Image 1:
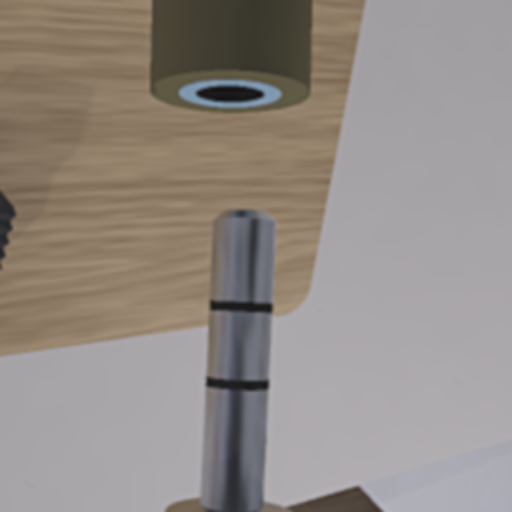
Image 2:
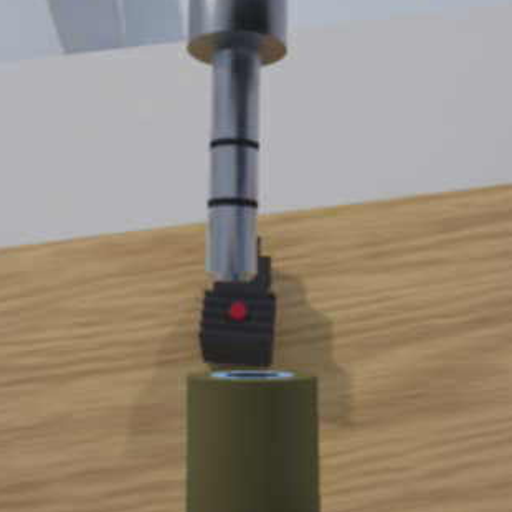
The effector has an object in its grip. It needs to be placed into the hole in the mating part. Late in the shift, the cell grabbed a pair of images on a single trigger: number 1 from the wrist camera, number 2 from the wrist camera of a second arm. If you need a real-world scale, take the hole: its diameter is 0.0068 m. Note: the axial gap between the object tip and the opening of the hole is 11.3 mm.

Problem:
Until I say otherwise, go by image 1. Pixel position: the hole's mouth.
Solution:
(230, 94)

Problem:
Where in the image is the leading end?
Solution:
(245, 212)

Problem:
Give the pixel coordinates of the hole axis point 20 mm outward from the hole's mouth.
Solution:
(225, 298)

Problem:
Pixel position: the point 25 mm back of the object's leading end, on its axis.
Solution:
(233, 462)

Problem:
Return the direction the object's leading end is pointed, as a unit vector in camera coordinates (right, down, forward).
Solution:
[0.05, -1.00, 0.03]

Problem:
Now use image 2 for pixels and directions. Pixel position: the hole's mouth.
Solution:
(252, 375)

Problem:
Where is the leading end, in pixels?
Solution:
(230, 281)

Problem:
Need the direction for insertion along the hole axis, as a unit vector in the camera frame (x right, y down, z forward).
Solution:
[0.00, 0.99, -0.15]

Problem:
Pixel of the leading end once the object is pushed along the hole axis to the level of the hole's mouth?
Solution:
(230, 374)

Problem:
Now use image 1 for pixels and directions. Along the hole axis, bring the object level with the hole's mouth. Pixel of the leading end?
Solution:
(247, 99)

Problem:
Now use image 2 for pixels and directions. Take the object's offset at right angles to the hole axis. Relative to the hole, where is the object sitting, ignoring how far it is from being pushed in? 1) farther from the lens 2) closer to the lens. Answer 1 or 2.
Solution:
1

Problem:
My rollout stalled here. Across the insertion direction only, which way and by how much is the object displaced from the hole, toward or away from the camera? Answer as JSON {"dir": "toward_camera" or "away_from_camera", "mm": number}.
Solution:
{"dir": "away_from_camera", "mm": 0.7}

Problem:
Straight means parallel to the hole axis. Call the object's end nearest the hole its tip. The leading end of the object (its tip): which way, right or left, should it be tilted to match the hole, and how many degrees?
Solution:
Right, 2°

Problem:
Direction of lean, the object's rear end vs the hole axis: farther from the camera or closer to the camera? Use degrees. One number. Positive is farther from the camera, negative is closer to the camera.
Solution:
0

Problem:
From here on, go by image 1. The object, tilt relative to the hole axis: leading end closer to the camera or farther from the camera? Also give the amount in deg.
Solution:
farther, 1°
